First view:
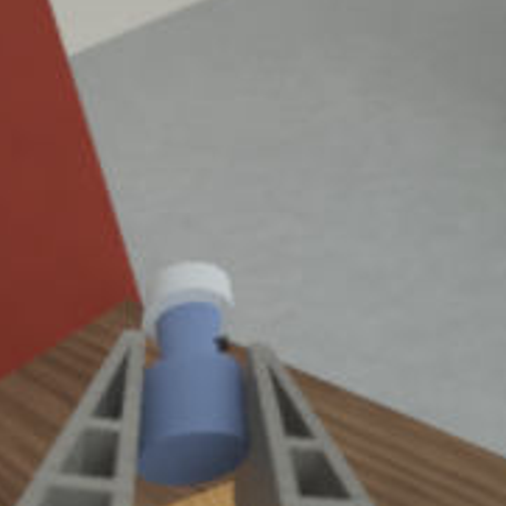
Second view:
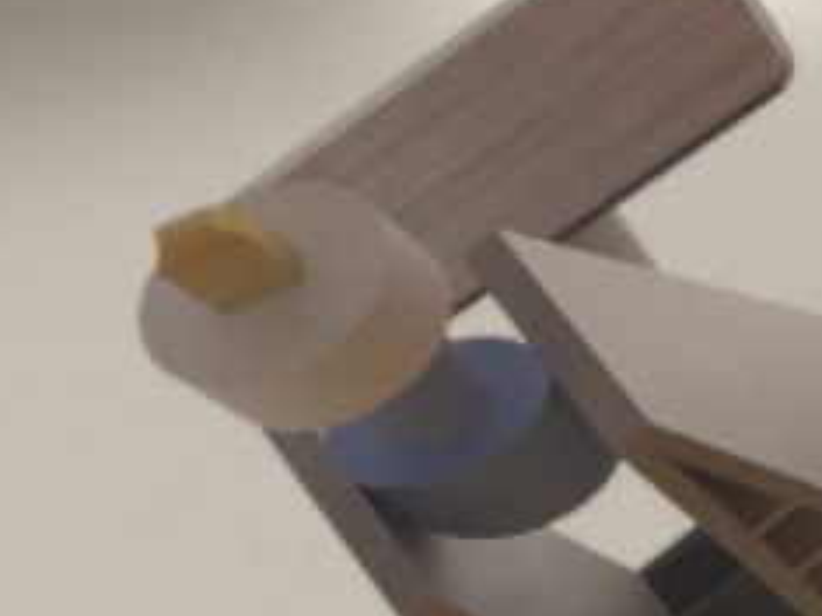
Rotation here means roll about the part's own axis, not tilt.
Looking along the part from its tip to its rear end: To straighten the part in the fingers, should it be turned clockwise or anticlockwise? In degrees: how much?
Anticlockwise, 20°
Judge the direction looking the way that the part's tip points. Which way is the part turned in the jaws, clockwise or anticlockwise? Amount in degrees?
Anticlockwise, 20°
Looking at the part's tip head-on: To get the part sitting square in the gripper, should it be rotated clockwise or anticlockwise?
Anticlockwise
